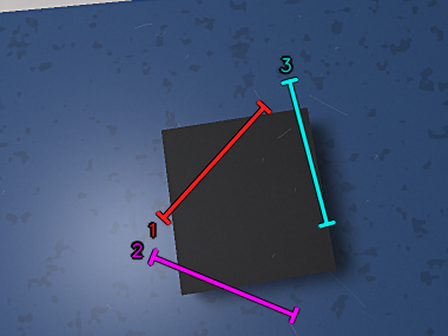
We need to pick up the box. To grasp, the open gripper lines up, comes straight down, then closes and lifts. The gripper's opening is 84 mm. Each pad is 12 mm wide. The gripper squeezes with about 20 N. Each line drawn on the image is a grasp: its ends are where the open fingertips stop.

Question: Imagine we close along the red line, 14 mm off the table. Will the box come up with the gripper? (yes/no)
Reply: no
